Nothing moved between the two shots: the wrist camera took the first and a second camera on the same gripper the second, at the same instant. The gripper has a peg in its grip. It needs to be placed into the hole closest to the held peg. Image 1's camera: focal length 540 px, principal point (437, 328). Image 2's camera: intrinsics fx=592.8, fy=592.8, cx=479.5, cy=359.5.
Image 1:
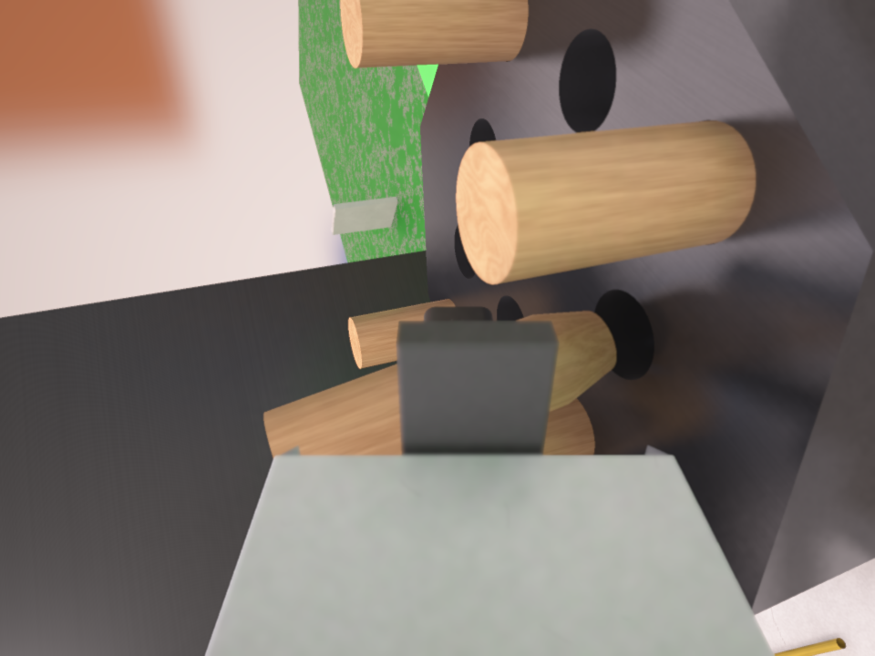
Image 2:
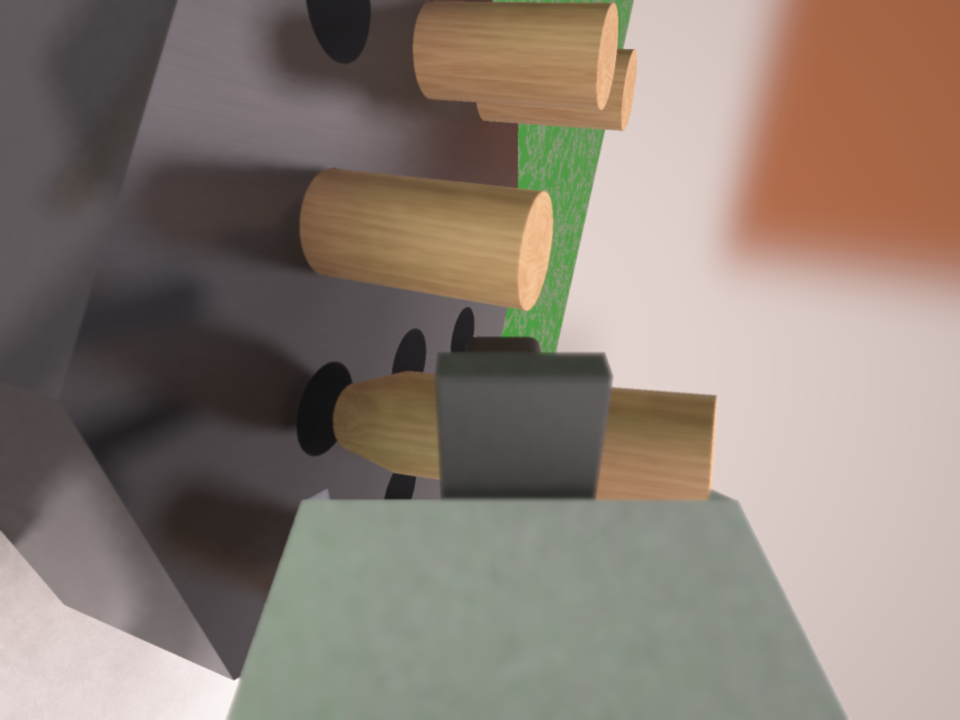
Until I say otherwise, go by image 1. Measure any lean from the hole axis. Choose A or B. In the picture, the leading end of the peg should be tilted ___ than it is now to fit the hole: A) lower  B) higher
A

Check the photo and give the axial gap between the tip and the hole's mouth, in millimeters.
7.5 mm

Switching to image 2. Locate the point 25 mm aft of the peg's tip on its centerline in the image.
(449, 427)

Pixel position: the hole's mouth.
(326, 408)

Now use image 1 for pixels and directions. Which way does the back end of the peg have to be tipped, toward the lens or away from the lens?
Toward the lens

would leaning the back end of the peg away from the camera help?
no

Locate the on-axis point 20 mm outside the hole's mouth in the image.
(552, 351)

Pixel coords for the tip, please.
(596, 340)

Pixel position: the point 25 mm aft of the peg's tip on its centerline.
(506, 376)

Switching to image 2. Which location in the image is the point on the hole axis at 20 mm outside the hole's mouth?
(401, 428)

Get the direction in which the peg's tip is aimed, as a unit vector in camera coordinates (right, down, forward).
[-0.92, -0.06, 0.39]

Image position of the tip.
(353, 416)

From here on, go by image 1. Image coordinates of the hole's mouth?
(621, 334)

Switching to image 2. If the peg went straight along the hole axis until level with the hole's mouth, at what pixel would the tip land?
(326, 409)

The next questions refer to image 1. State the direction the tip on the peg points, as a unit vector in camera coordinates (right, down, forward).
[0.92, -0.33, 0.22]

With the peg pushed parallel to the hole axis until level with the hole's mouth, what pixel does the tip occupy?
(621, 334)
